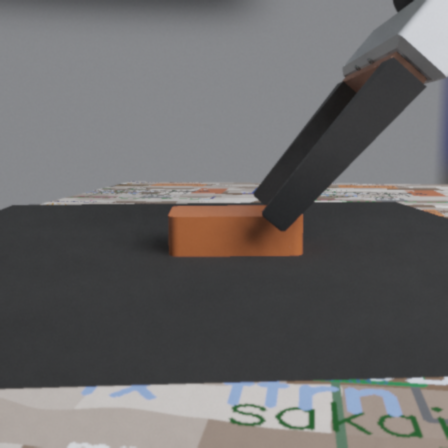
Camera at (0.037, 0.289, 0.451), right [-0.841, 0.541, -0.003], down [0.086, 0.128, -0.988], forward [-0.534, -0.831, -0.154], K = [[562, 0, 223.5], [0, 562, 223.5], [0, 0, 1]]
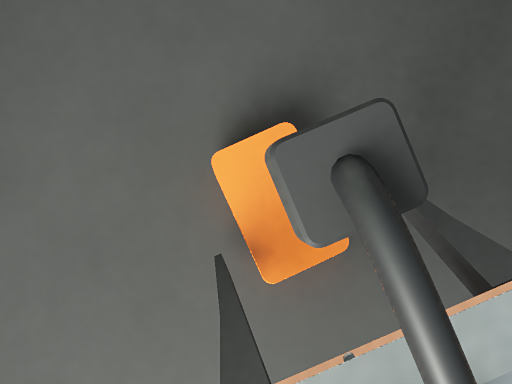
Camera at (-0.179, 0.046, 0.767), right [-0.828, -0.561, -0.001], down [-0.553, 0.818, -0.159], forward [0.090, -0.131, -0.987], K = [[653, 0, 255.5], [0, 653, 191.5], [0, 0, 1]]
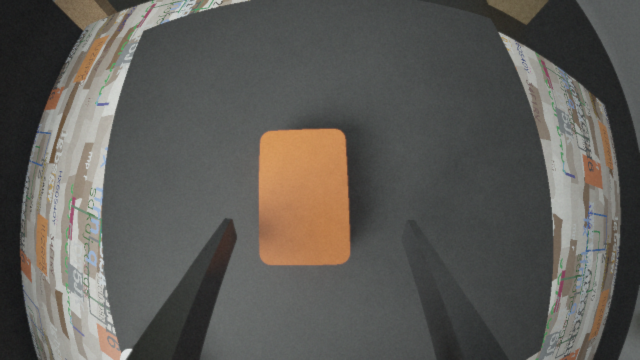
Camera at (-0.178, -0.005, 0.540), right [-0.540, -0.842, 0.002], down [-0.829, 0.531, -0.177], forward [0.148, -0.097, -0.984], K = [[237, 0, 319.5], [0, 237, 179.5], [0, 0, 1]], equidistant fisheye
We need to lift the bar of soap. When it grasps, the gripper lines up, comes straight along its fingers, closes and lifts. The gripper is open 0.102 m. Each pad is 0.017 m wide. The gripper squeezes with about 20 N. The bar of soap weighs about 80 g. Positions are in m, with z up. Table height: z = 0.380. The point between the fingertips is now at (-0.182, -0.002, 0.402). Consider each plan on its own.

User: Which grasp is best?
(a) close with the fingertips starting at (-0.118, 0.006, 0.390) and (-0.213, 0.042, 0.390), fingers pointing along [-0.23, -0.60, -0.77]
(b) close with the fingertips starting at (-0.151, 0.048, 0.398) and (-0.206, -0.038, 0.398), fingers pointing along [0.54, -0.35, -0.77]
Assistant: (b)

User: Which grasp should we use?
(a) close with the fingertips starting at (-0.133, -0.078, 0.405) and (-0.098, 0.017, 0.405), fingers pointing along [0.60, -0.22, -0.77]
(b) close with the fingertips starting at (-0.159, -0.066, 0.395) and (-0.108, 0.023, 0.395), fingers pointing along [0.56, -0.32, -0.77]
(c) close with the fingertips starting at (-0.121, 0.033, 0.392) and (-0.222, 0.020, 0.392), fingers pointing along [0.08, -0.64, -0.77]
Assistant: (b)

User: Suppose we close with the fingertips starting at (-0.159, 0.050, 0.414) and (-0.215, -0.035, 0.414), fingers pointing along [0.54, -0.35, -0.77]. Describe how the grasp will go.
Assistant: The fingers miss it, and close on air.
